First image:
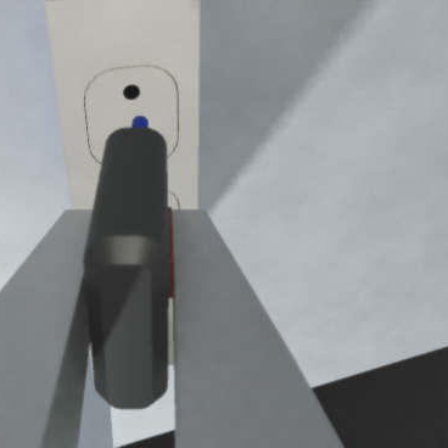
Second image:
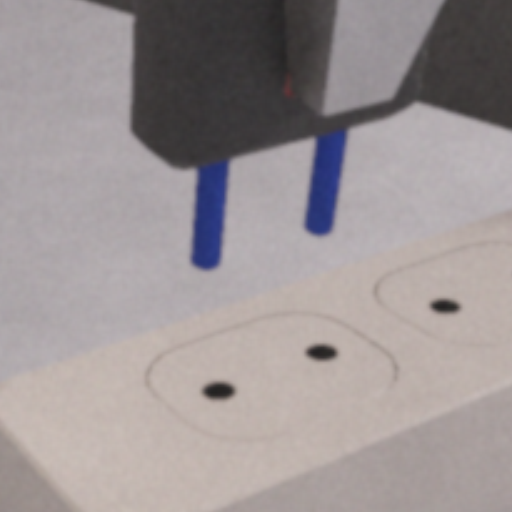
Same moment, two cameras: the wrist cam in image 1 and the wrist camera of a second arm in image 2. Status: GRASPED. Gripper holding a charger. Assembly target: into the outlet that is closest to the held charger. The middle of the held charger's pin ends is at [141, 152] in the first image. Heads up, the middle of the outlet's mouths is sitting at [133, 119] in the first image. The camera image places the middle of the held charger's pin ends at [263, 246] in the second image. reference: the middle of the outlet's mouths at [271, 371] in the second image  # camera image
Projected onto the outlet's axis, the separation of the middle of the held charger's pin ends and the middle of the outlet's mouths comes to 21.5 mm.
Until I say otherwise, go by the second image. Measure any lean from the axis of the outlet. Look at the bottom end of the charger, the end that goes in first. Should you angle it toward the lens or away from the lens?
toward
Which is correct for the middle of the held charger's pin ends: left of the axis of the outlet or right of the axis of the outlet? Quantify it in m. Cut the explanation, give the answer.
0.0013 m left
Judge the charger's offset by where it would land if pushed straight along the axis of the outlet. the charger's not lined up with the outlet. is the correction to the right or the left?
to the right
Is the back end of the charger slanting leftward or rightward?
It slants rightward.
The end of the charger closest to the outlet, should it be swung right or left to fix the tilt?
It should be swung right.
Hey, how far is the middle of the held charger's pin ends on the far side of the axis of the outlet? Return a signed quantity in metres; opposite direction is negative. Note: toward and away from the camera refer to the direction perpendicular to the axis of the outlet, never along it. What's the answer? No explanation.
-0.0013
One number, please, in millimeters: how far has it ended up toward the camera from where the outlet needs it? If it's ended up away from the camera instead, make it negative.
+1.3 mm
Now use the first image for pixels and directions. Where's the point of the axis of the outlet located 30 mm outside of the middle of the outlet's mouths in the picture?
[146, 176]
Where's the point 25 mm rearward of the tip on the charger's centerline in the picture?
[136, 213]
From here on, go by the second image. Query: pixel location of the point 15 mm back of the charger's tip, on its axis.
[273, 153]
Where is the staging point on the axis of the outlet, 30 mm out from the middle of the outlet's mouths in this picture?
[272, 186]
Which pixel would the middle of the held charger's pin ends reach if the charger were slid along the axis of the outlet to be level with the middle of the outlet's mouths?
[263, 375]
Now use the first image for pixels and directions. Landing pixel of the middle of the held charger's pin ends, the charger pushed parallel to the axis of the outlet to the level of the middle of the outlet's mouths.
[131, 114]
